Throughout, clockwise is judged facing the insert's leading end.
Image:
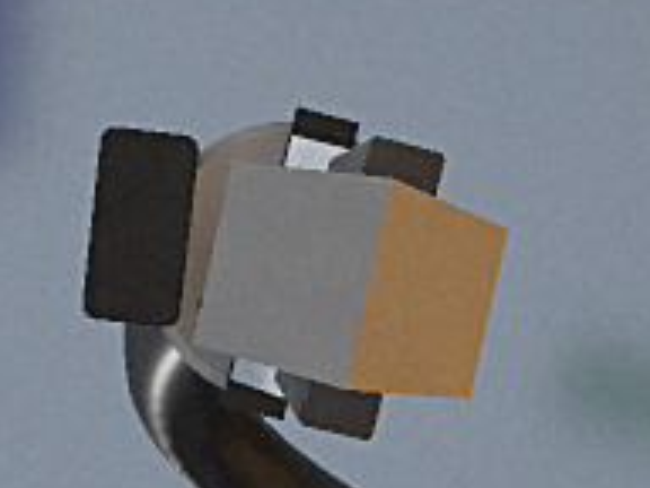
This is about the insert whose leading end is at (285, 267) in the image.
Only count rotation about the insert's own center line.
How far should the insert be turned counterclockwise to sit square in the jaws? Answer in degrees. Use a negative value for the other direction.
-3
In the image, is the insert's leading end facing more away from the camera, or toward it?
toward
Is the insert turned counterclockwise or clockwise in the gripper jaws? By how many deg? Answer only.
counterclockwise, 3 degrees
